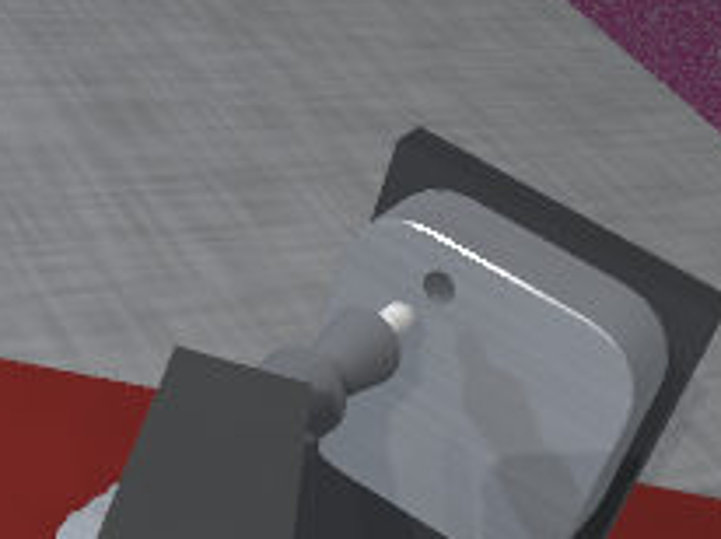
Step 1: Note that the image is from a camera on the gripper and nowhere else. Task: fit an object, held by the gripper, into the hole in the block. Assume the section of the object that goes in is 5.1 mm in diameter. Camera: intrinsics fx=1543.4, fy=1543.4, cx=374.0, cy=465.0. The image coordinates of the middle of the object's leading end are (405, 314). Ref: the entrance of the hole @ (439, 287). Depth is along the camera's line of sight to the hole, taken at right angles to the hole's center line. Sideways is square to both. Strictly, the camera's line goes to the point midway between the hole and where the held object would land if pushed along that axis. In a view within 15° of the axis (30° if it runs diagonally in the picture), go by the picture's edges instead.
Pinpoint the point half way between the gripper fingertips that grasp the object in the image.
(221, 441)

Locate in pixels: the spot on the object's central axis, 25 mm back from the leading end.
(320, 378)

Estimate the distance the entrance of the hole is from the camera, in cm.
23.6 cm

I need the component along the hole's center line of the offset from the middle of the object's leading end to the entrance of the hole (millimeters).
10.9 mm

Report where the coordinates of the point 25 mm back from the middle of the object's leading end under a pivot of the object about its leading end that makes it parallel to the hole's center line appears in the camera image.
(318, 383)

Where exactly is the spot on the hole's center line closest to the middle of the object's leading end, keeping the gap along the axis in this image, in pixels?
(405, 314)

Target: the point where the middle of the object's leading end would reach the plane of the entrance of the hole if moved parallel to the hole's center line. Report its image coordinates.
(439, 288)
